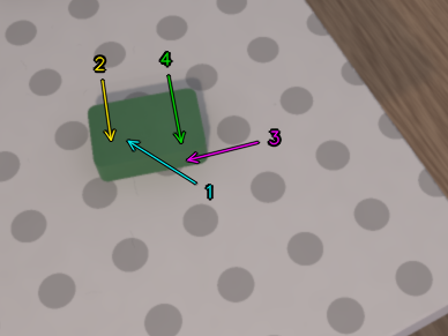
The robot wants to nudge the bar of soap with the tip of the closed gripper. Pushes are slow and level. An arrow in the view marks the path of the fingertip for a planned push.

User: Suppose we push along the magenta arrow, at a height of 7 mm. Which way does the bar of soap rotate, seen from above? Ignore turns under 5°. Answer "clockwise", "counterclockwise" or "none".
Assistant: clockwise
